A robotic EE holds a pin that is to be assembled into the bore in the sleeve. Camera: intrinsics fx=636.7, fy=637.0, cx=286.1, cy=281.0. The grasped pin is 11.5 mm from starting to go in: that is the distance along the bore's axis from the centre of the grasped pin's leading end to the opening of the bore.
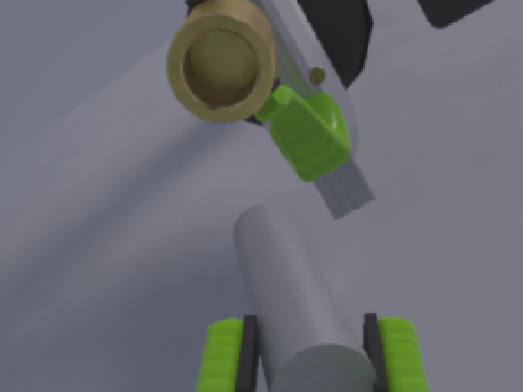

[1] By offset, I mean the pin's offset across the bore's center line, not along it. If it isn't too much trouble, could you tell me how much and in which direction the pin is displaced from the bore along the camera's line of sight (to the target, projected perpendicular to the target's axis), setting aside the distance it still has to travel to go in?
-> 27.9 mm away from the camera
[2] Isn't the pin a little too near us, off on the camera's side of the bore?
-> No
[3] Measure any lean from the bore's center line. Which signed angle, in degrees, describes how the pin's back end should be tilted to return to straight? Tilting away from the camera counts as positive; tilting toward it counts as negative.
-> +10°
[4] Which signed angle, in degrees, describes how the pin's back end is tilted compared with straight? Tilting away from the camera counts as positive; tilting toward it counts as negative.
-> -10°
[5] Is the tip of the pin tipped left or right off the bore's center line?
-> left
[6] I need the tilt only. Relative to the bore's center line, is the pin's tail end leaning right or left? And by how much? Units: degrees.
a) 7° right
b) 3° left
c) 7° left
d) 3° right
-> a
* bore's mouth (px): [220, 71]
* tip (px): [264, 234]
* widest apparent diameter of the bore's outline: 78 px
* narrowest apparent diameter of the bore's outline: 73 px
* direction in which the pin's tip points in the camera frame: [-0.15, -0.38, 0.91]
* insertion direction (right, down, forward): [-0.01, -0.53, 0.85]
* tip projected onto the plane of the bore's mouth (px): [265, 209]
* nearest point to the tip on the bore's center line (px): [215, 86]
